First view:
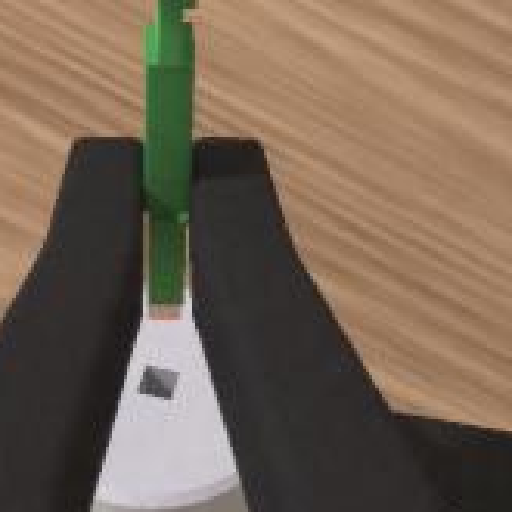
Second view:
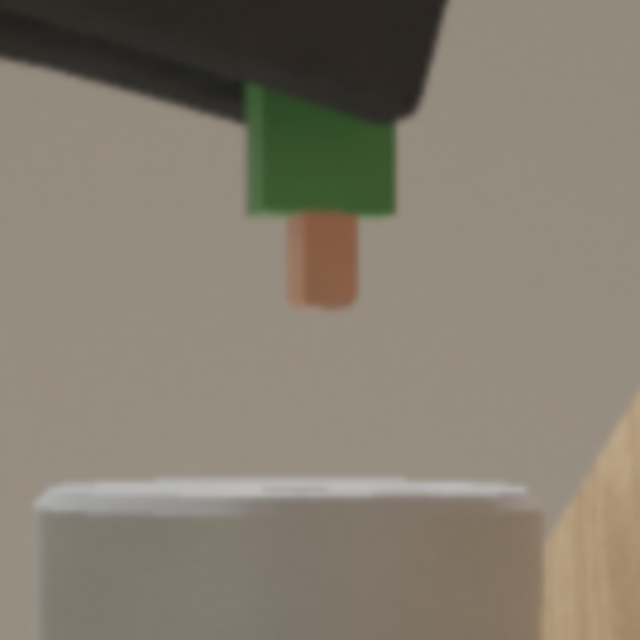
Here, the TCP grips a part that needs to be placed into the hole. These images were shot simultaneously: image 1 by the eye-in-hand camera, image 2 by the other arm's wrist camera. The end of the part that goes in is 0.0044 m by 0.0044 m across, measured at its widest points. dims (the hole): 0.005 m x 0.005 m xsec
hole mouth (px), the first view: (158, 382)
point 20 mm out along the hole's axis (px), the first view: (160, 290)

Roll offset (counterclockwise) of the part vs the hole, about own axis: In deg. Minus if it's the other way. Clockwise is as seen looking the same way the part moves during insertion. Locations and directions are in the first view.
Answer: +16

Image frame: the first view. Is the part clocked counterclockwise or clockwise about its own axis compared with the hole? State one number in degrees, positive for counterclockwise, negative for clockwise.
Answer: +16
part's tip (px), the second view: (321, 308)

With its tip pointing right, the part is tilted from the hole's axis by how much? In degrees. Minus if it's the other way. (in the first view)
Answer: 0
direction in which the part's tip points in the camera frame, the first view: [0.01, 0.74, 0.67]
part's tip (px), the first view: (164, 309)
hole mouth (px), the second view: (294, 487)

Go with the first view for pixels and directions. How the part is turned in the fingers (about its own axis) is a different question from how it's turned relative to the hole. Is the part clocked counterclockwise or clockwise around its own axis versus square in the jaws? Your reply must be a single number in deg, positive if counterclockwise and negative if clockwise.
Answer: 0

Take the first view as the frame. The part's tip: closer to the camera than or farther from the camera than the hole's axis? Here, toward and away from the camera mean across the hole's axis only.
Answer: farther

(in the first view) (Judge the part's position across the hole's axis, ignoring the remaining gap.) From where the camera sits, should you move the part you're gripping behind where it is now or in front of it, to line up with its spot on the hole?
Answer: In front

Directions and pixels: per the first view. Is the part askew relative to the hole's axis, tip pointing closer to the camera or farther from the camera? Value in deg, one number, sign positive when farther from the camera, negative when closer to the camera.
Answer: 0
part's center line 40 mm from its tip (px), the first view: (169, 83)
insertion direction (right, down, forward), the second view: [0.00, 0.99, 0.16]
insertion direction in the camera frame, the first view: [0.01, 0.74, 0.67]
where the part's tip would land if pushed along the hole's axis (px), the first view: (163, 371)
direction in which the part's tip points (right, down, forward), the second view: [0.00, 0.99, 0.16]
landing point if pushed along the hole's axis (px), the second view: (321, 487)

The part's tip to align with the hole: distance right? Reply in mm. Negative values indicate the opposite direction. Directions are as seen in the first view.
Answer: -1
